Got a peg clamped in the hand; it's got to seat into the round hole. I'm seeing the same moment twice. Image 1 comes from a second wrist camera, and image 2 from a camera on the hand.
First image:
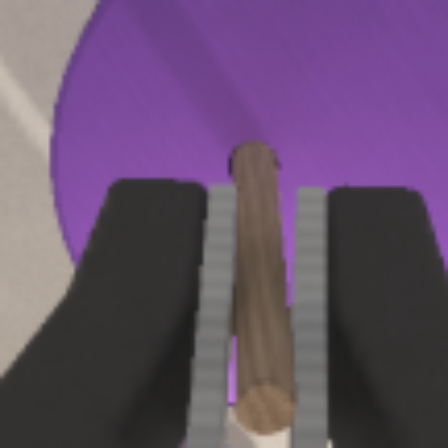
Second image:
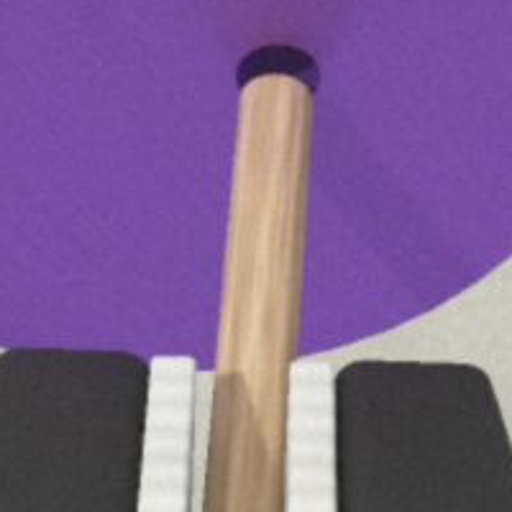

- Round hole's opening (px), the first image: (253, 165)
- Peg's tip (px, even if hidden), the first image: (254, 161)
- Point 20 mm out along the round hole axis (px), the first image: (249, 226)
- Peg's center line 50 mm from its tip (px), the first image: (263, 348)
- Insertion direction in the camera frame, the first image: [-0.03, -0.26, 0.97]
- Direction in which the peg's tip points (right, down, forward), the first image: [-0.06, -0.26, 0.96]
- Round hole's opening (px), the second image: (278, 76)
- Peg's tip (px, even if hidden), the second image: (276, 97)
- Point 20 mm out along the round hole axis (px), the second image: (272, 305)
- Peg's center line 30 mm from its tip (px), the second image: (248, 456)
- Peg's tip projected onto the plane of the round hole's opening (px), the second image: (277, 85)
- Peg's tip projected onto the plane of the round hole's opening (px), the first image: (254, 158)
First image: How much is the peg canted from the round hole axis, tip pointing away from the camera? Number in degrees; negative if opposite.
0
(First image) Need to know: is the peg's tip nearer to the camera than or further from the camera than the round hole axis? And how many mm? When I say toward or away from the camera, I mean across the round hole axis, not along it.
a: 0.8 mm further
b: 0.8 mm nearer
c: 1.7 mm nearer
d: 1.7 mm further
b
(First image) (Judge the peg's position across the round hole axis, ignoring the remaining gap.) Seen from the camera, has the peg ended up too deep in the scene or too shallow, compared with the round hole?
Too shallow
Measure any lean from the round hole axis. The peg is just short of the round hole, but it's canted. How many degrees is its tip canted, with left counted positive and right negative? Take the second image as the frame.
-2°
